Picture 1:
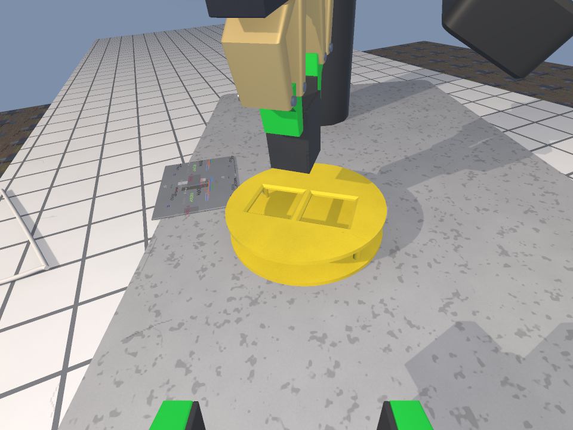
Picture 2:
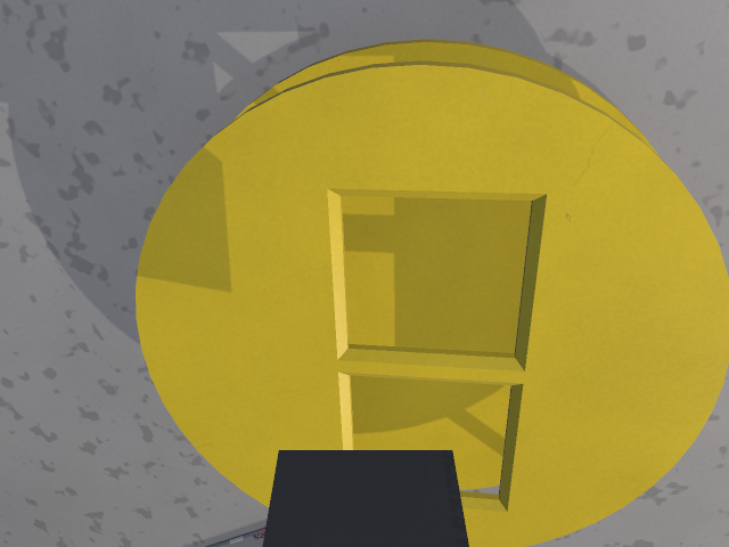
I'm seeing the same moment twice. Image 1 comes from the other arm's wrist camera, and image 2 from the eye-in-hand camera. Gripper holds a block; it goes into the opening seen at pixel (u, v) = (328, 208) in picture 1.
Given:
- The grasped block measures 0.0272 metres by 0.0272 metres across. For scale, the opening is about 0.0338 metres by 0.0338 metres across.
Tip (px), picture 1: [296, 159]
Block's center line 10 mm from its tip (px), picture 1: [295, 146]
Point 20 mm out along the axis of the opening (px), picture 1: [329, 184]
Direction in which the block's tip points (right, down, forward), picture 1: [0.07, 0.67, 0.74]
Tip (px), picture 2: [365, 511]
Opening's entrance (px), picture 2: [431, 285]
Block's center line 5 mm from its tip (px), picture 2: [365, 535]
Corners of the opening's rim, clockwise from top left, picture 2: [338, 199], [533, 204], [515, 363], [346, 353]
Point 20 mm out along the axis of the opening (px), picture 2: [426, 348]
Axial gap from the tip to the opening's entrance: 3.15 cm
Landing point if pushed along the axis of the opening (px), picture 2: [385, 388]
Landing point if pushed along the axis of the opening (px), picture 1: [298, 196]
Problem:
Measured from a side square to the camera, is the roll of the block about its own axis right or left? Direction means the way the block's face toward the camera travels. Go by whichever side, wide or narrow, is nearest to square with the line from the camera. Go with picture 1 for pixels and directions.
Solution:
Left
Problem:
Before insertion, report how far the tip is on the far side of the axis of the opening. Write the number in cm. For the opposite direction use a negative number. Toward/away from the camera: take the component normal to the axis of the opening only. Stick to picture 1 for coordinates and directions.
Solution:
1.55
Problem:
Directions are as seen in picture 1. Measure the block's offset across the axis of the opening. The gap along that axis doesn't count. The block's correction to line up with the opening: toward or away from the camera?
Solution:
Toward
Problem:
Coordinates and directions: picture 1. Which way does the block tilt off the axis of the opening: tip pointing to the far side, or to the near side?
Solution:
Far side
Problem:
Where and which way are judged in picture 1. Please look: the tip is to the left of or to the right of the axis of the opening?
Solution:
Left
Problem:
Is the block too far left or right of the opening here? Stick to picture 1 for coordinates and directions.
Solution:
left
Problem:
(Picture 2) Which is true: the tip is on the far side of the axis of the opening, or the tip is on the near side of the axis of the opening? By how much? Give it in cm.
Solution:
Far side, 2.63 cm
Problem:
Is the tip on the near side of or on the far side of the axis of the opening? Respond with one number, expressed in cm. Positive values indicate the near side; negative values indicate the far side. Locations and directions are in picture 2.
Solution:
-2.63
